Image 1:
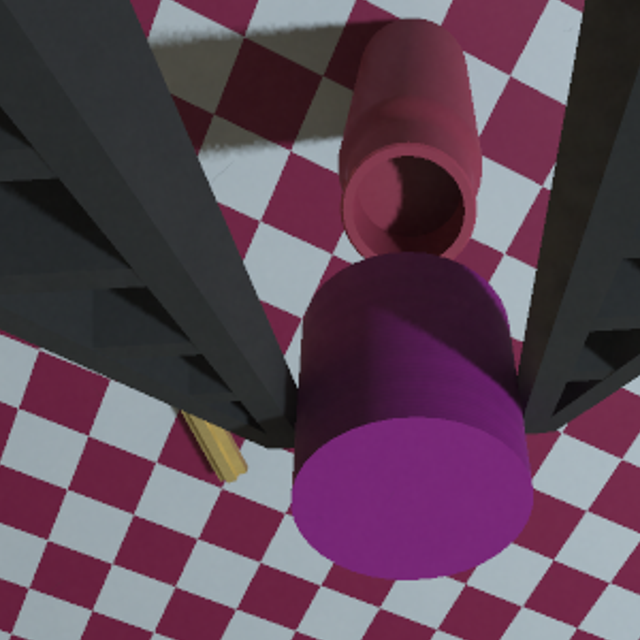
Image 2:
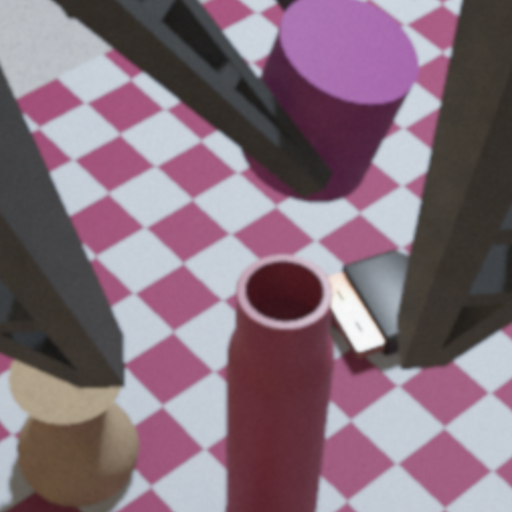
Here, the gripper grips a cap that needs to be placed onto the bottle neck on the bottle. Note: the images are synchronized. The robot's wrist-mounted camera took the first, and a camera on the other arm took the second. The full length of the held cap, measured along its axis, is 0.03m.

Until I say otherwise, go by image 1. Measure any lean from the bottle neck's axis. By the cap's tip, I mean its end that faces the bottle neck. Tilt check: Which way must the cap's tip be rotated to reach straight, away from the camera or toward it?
The tip must be rotated 15° away from the camera.
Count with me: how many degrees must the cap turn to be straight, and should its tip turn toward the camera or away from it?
15 degrees, away from the camera.
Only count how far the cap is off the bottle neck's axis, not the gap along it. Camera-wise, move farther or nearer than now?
Nearer
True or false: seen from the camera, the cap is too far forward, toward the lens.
False
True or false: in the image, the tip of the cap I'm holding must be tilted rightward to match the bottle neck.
True
